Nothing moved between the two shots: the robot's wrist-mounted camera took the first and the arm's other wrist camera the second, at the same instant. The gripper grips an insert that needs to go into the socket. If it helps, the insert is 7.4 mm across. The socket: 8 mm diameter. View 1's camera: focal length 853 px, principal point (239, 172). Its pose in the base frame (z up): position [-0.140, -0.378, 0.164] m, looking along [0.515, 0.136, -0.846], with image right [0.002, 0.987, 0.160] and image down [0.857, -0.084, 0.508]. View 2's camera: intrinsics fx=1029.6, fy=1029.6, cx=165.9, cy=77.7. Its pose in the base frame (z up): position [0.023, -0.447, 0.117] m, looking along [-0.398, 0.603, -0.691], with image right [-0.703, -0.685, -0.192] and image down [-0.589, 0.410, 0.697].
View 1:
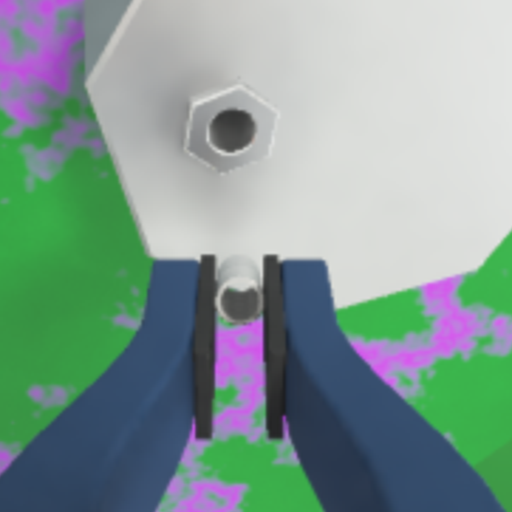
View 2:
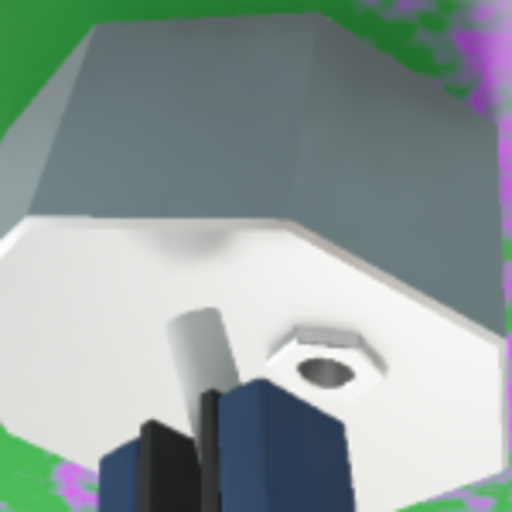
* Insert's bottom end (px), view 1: (238, 275)
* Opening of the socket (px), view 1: (232, 131)
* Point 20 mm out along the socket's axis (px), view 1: (253, 197)
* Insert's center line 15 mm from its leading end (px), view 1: (239, 291)
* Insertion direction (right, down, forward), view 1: [-0.16, -0.51, 0.85]
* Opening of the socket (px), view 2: (325, 373)
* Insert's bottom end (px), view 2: (192, 319)
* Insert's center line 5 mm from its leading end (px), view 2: (203, 357)
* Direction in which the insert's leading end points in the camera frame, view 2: [-0.25, -0.83, 0.50]
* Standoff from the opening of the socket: 6 mm
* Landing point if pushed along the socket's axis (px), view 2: (200, 281)
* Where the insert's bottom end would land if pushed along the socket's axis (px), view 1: (233, 256)

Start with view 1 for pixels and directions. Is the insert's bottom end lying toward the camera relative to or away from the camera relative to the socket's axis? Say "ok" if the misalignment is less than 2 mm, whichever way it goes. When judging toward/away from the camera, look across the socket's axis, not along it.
Away

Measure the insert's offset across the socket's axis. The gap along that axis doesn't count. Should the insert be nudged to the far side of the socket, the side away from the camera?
No

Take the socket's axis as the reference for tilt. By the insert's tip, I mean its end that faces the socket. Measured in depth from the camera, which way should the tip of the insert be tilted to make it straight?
Toward the camera

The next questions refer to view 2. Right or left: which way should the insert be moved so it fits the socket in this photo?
right

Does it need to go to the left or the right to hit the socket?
right
